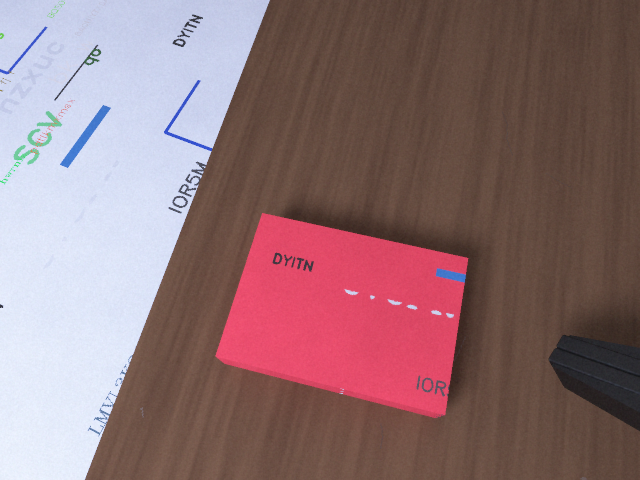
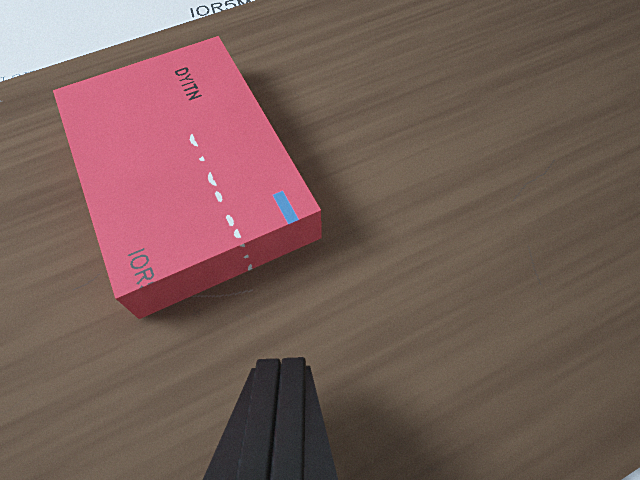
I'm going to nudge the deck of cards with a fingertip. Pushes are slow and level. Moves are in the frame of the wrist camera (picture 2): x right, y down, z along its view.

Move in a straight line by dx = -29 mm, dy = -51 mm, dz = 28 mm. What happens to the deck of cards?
It slides along with almost no turn.
